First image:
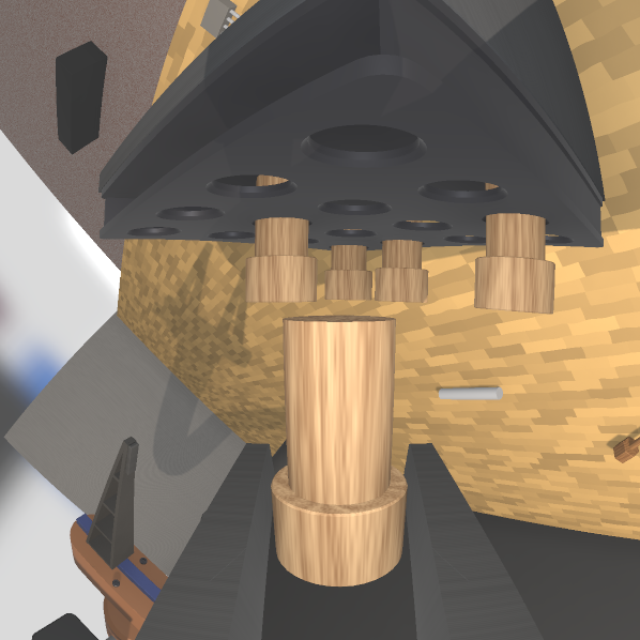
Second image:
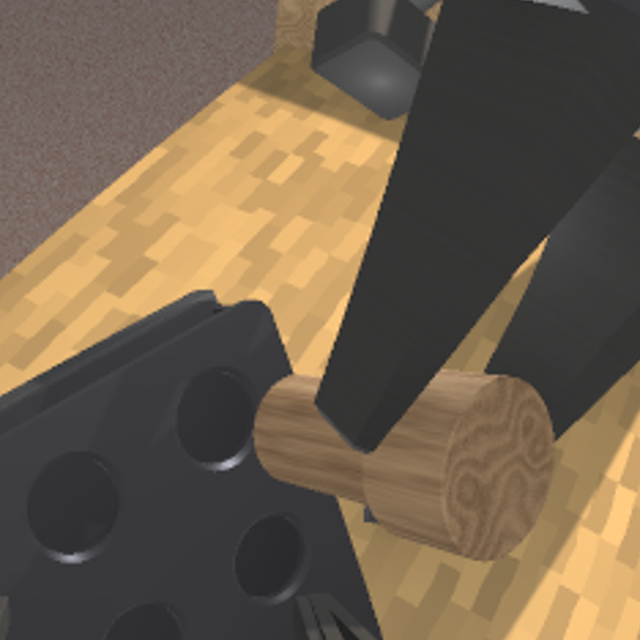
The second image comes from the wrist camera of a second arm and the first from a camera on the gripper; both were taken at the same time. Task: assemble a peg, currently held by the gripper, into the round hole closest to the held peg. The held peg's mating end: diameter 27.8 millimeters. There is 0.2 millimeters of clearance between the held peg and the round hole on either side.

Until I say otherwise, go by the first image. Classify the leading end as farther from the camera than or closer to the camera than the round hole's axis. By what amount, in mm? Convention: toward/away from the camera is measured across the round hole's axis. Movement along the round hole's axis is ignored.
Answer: 0.9 mm closer
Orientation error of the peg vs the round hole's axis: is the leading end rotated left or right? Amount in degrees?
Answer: 1 deg left
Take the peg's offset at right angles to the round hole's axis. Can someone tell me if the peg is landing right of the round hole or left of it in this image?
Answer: It's landing left of it.
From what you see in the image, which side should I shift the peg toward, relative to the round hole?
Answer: The right
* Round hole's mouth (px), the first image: (363, 149)
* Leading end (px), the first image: (339, 318)
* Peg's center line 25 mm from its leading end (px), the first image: (339, 415)
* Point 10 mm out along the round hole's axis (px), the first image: (363, 185)
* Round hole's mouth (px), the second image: (219, 418)
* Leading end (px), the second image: (297, 428)
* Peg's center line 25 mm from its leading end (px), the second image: (364, 442)
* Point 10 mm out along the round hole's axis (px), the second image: (238, 422)
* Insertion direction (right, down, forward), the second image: [-0.49, -0.12, 0.87]
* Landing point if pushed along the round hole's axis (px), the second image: (205, 410)
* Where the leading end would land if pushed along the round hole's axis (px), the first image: (341, 147)
